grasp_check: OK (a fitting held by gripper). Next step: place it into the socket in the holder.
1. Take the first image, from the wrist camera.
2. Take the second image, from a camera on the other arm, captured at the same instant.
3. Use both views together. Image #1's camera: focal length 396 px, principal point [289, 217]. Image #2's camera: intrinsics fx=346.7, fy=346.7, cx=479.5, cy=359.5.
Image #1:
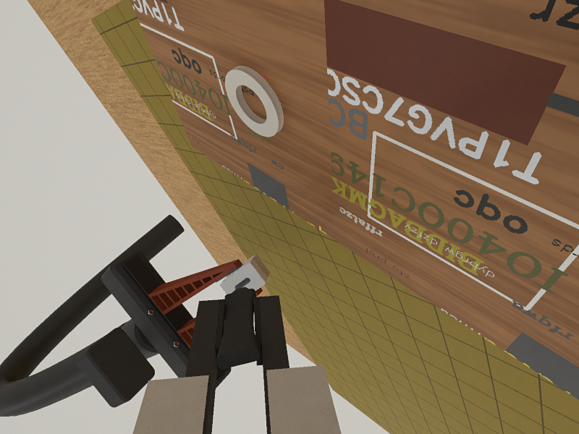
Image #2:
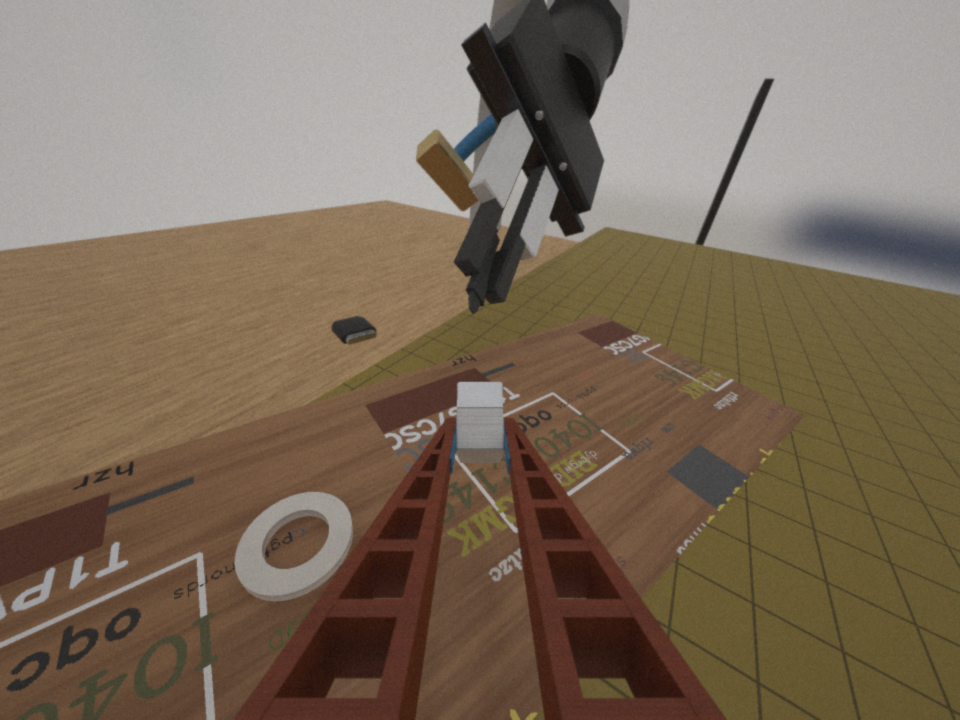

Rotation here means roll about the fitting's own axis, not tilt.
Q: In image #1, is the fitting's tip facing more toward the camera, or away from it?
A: away
